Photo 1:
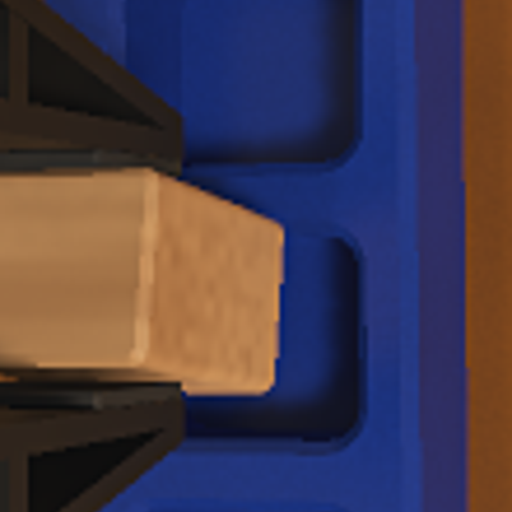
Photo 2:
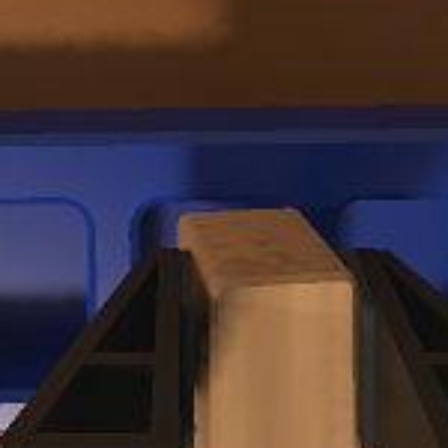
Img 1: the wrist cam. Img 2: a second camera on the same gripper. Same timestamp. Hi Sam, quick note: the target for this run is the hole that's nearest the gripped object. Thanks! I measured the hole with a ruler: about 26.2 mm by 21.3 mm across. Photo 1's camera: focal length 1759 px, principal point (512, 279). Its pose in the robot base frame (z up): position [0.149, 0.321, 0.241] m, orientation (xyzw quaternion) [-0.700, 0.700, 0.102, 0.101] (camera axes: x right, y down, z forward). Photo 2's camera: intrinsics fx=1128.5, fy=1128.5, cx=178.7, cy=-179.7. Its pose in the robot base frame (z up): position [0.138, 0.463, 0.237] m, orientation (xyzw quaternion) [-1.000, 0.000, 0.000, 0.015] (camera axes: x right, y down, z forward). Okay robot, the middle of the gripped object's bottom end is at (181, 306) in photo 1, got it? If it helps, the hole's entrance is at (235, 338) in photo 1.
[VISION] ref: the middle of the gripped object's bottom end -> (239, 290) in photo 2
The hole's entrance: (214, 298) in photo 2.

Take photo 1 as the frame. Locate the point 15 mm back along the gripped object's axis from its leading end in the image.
(104, 285)

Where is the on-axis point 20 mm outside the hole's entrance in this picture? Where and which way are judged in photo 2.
(218, 361)

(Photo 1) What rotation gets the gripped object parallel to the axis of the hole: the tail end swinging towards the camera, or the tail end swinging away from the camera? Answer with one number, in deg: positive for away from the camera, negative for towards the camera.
-1

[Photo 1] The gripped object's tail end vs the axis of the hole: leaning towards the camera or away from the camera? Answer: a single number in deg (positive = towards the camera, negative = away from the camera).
-1

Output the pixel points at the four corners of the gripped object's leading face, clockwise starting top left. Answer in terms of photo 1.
(97, 231), (279, 229), (269, 386), (85, 382)

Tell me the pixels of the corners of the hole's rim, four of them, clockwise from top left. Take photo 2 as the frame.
(137, 205), (287, 203), (290, 390), (140, 392)

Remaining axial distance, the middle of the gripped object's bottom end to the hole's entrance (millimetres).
5.8 mm

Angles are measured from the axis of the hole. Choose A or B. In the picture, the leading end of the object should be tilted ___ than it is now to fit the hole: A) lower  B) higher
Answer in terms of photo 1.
B

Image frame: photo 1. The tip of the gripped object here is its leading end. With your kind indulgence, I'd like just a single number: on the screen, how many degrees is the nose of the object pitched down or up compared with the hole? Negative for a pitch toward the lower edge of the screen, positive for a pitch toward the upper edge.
-9°

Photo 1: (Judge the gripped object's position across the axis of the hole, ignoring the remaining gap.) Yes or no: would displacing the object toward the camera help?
Yes

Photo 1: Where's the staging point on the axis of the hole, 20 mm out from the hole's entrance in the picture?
(141, 345)

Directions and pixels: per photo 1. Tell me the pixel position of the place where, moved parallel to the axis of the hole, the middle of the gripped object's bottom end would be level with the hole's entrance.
(207, 306)

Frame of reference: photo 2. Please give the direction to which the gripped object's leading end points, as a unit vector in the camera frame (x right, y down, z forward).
[-0.15, 0.05, 0.99]

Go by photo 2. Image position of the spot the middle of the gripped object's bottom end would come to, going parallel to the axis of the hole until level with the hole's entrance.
(237, 275)
